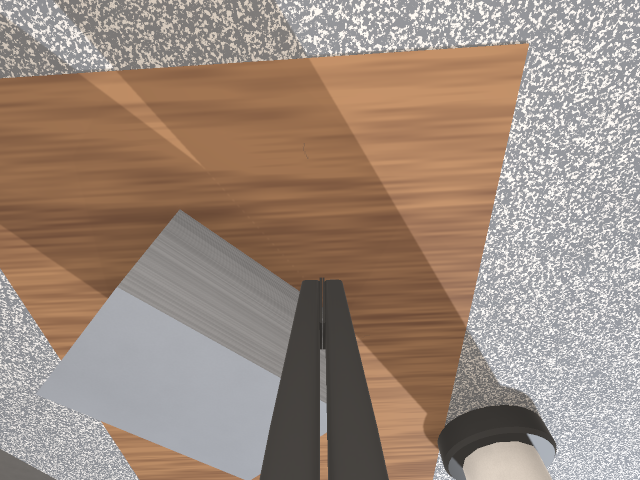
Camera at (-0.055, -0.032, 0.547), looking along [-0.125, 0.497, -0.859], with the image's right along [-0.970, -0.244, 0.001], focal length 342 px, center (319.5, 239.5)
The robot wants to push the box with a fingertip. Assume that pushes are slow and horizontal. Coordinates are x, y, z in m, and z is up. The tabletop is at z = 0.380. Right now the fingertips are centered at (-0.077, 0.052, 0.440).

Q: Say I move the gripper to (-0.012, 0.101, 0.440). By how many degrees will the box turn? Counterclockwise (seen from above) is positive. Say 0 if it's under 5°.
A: 28

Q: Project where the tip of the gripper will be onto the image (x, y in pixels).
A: (151, 347)

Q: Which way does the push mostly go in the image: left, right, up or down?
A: left

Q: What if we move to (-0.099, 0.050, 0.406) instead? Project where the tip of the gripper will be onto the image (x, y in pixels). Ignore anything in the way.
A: (365, 251)

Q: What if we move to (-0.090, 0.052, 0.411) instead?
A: (347, 256)
